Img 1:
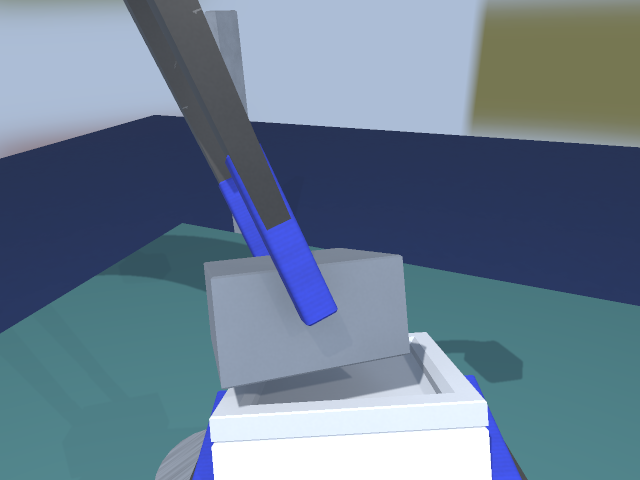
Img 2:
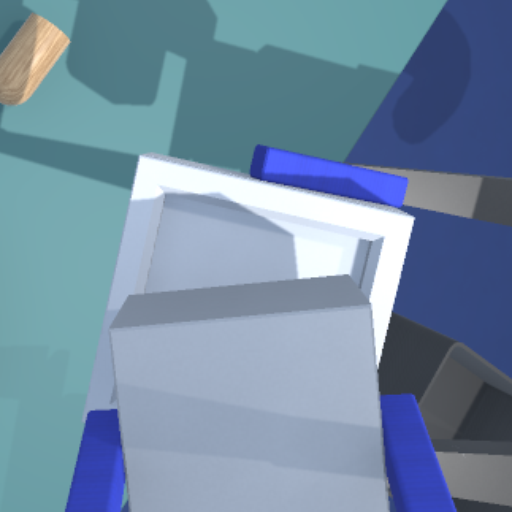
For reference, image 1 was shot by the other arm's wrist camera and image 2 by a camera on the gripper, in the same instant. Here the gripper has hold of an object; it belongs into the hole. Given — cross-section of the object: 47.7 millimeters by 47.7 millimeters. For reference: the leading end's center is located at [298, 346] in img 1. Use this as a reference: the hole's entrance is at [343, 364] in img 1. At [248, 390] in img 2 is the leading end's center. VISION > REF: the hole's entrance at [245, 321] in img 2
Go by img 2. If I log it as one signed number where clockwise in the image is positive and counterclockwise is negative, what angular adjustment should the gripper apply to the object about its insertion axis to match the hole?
18°
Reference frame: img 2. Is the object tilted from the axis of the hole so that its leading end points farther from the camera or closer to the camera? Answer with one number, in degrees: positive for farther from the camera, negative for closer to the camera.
-1
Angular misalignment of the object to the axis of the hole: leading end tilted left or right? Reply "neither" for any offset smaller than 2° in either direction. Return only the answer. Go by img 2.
neither
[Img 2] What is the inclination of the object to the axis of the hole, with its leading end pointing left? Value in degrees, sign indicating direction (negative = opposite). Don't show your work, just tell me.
1
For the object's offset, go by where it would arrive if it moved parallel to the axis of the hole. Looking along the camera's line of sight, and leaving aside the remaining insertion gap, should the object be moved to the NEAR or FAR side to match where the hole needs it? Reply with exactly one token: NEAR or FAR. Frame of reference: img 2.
NEAR
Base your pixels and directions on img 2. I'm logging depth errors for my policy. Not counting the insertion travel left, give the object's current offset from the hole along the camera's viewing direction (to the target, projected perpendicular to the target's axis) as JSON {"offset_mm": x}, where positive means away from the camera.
{"offset_mm": 13.3}
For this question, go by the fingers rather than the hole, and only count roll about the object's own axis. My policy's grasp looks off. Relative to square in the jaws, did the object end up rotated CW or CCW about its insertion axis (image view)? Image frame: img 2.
CCW
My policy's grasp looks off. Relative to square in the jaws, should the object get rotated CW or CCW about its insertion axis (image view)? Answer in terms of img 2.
CW
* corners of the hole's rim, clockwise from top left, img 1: [274, 347], [409, 338], [444, 390], [247, 402]
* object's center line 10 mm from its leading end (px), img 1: [295, 312]
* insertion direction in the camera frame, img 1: [0.07, 1.00, 0.03]
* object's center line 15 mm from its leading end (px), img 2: [250, 419]
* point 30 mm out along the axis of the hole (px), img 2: [246, 365]
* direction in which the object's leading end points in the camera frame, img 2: [0.02, -0.08, 1.00]
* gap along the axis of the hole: 7.4 mm
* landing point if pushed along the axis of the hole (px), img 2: [248, 378]
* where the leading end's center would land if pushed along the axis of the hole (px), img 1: [300, 371]
